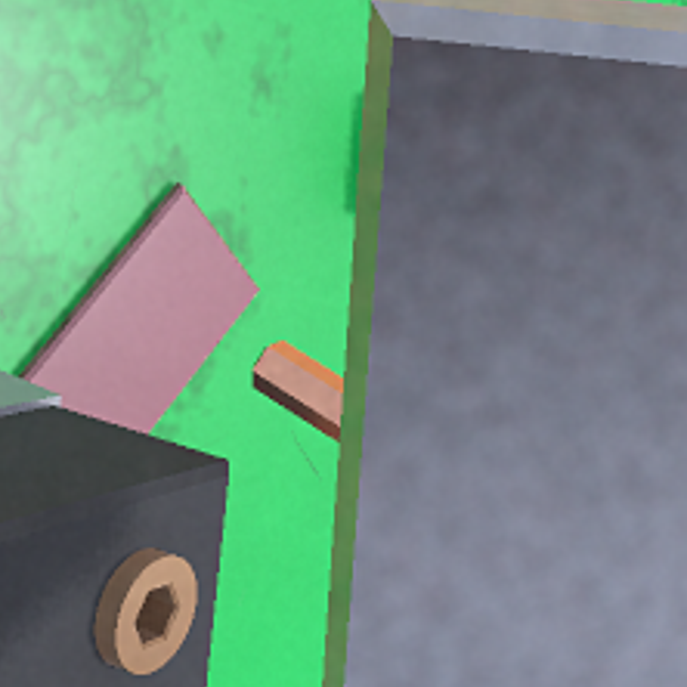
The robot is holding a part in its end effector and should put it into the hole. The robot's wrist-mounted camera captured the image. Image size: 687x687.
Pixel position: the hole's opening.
(157,615)

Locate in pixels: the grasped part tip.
(265,362)

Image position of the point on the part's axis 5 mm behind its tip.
(312,392)

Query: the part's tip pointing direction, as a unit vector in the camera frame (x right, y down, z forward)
[-0.82, -0.51, 0.27]

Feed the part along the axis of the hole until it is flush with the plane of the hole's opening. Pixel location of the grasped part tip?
(218,349)

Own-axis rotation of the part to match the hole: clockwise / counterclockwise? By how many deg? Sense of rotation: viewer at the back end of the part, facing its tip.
clockwise, 5 degrees

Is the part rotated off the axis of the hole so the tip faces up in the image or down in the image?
up

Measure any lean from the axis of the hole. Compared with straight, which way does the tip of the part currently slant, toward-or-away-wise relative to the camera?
Toward the camera

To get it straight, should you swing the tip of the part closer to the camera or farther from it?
farther

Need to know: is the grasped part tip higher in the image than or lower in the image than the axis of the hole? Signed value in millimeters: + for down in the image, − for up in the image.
-23.3

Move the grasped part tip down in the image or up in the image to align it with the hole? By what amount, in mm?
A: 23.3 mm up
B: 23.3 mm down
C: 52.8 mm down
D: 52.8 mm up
B
